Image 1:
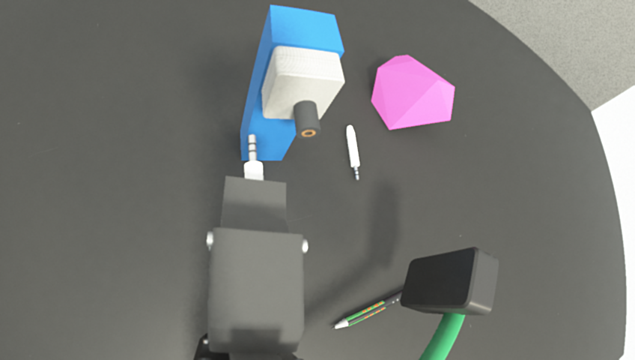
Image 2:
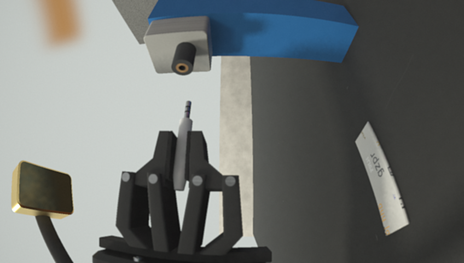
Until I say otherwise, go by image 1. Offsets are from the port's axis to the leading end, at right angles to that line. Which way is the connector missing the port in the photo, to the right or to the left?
It's missing it to the left.

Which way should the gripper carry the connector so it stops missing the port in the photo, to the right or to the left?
It should carry it to the right.

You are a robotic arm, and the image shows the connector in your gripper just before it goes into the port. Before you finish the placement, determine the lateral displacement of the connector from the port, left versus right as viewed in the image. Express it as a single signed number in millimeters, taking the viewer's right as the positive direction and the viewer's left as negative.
-25.9 mm

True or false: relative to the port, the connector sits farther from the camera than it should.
False

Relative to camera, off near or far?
Near
